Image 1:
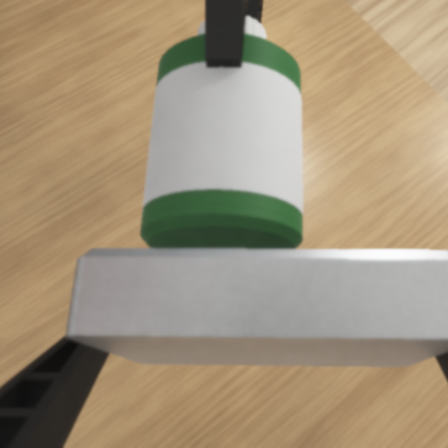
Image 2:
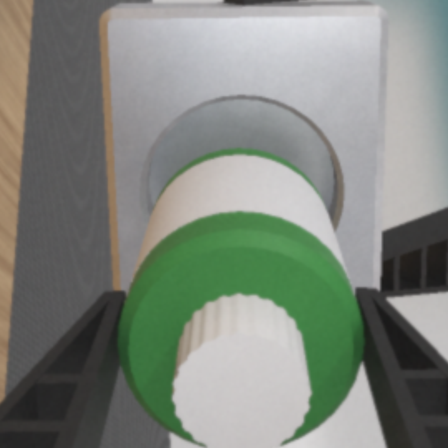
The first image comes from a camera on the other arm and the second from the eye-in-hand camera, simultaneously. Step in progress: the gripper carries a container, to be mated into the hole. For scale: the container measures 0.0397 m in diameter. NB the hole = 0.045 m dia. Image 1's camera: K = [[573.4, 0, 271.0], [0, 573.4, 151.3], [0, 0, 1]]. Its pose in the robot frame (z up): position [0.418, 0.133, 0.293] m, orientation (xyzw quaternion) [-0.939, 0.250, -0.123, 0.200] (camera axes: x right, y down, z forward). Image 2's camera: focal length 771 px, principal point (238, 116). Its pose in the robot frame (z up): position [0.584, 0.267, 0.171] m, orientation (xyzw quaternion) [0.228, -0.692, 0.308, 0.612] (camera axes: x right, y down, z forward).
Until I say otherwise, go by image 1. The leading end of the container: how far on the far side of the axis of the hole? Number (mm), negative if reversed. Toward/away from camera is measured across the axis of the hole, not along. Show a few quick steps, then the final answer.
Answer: Image 1: leading end at (221, 247), hole at (242, 283)
Image 2: leading end at (239, 231), hole at (242, 195)
Let g be the gap along the axis, d the offset away from image 1's camera, and s the offset to the right in image 1
s ≈ -5.3 mm
In image 1 it looks 8.4 mm out along the axis: 0.98 g - 0.2 d = 8.4
In image 2 it looks -0.7 mm across the axis (right is positive): -1.0 d - 0.08 s = -0.7
Solving: g = 8.8 mm, d = 1.1 mm
=> 1.1

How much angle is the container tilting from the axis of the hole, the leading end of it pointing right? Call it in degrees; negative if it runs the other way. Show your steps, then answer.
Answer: Leading end at (221, 247)
30 mm back along its center line: (227, 136)
If it were straight, that would be at (227, 136)
The difference has a component of 0.0 px right
At about 3.78 px/mm, that's 0.0 / 3.78 = 0.0 mm
Its rear end leans asin(0.0 / 30) = 0° that way
=> 0

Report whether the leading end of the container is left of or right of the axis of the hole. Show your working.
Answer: Leading end at (221, 247), hole at (242, 283)
Gap along the axis ≈ 8.8 mm
Pushed straight in, it lands at (220, 283)
Its miss has a component of 22.5 px left
Scale that way ≈ 4.23 px/mm
Offset = 22.5 / 4.23 = 5.3 mm
=> left
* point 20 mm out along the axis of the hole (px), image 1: (245, 203)
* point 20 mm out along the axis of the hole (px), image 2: (242, 226)
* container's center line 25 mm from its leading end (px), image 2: (240, 280)
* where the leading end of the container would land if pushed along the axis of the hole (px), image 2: (239, 217)
